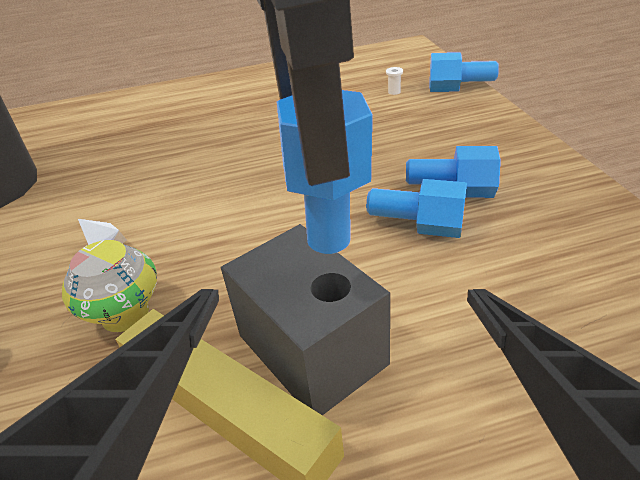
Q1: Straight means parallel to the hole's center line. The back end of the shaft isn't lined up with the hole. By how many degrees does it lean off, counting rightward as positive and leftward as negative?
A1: +2°
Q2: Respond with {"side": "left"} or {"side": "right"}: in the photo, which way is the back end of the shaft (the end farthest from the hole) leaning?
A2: {"side": "right"}
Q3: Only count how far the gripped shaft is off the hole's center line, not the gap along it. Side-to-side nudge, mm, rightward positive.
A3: -1.0 mm
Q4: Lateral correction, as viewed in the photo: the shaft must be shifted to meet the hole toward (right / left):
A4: Left
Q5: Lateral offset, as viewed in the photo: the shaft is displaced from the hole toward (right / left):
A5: Right
